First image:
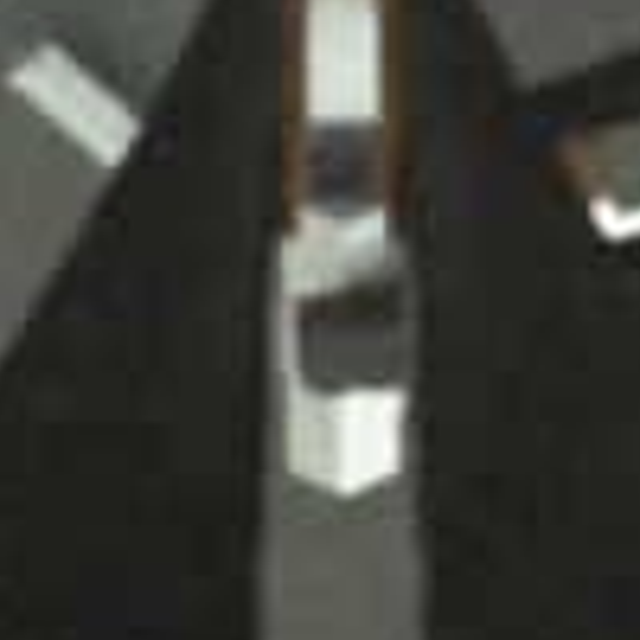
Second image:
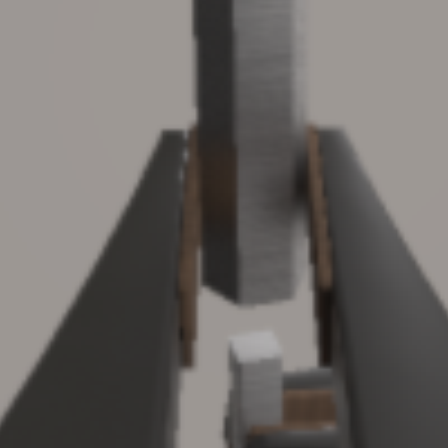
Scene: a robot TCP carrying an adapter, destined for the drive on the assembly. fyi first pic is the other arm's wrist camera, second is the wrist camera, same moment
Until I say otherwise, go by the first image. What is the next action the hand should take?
It's lined up and straight, so slide it straight on.
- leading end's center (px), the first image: (343, 175)
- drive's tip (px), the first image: (342, 95)
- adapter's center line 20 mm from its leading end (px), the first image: (343, 305)
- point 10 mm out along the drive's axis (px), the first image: (342, 168)
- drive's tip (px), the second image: (255, 345)
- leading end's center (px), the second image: (254, 280)
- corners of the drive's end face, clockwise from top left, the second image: (227, 336), (271, 329), (283, 355), (238, 362)
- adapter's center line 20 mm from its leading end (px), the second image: (252, 148)
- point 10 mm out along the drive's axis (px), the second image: (254, 286)
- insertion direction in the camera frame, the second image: [0.00, 0.91, 0.42]
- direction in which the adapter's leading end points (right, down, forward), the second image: [0.00, 0.91, 0.42]
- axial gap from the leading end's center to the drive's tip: 11 mm
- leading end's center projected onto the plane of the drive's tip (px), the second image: (255, 346)
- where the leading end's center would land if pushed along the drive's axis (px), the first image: (343, 95)
